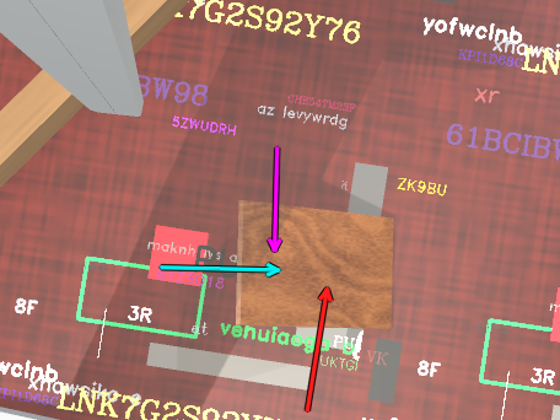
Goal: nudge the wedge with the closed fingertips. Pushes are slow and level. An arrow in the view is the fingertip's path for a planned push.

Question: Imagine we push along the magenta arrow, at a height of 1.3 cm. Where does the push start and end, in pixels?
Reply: From (277, 148) to (274, 250)

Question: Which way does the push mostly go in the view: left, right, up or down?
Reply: down

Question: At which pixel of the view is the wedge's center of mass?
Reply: (299, 269)

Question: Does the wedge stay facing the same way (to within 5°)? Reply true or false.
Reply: false
